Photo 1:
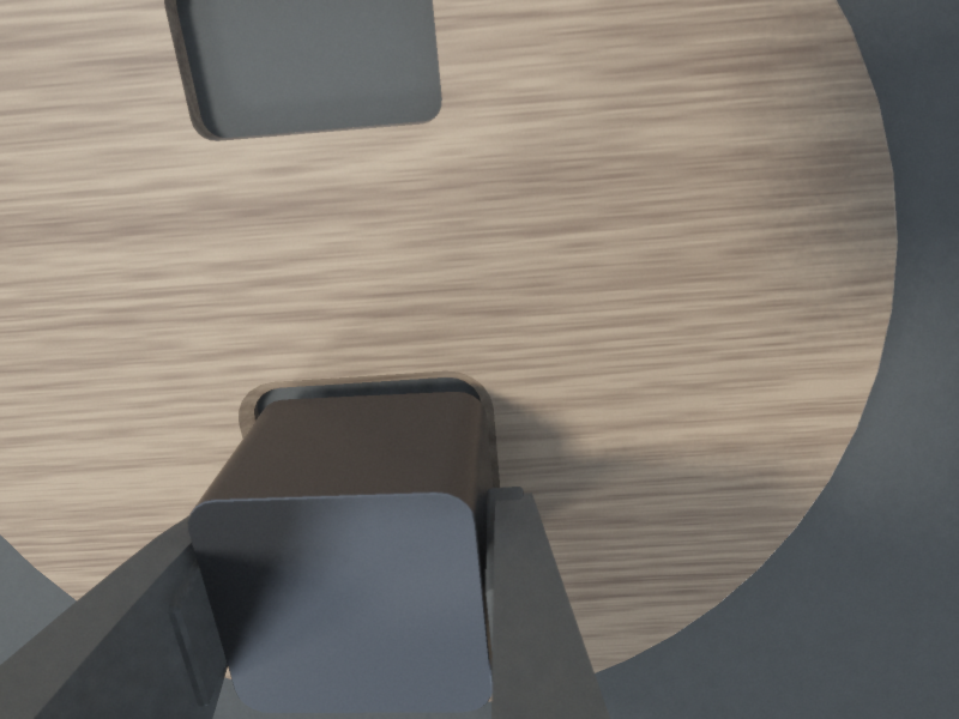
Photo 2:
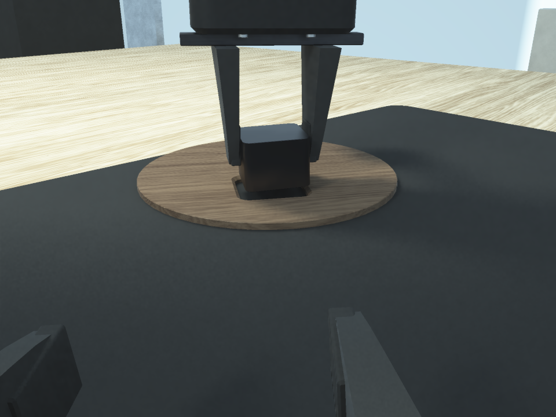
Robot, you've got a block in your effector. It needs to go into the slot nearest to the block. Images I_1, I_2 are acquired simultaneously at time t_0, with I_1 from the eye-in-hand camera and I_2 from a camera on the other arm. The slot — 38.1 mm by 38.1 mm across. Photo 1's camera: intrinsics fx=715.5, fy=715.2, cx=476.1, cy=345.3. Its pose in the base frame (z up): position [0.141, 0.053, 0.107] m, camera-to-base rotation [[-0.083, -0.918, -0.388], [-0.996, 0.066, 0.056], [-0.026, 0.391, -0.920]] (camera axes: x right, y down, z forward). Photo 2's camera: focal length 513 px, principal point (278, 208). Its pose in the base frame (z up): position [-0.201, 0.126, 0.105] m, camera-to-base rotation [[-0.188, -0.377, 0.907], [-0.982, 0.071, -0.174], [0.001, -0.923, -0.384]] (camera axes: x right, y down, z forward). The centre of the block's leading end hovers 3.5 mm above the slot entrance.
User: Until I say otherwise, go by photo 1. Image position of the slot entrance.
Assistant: (376, 487)
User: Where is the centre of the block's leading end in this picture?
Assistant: (383, 493)
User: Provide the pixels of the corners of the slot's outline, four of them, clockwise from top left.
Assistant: (244, 395), (478, 380), (495, 570), (287, 580)
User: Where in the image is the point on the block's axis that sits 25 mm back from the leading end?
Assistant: (349, 601)
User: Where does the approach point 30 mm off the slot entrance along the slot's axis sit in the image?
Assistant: (341, 617)
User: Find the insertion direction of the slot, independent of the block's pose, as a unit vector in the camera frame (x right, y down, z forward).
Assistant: [0.03, -0.39, 0.92]
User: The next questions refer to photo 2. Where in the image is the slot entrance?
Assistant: (270, 185)
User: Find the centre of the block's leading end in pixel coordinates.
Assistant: (273, 178)
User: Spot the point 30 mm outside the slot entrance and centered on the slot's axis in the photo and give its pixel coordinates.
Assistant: (270, 134)
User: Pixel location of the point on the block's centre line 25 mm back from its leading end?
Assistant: (271, 136)
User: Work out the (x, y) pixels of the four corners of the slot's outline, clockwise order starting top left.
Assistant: (233, 176), (295, 172), (310, 194), (241, 199)
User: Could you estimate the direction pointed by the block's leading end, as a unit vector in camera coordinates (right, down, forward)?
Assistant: [0.04, 0.92, 0.39]
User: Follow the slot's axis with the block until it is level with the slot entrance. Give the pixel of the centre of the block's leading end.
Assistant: (273, 184)
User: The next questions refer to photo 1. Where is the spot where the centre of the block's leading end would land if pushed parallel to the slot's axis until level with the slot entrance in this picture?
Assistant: (386, 481)
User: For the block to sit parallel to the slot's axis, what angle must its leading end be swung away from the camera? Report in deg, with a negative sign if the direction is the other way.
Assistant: +0.6
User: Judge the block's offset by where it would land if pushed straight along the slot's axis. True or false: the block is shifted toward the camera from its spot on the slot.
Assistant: True
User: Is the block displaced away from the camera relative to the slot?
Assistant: No
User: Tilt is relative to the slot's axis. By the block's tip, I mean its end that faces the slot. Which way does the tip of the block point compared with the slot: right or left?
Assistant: Right
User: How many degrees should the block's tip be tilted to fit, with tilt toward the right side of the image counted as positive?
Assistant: -2.1°
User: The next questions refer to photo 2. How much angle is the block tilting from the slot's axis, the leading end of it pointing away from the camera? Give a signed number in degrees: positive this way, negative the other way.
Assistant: +0.2
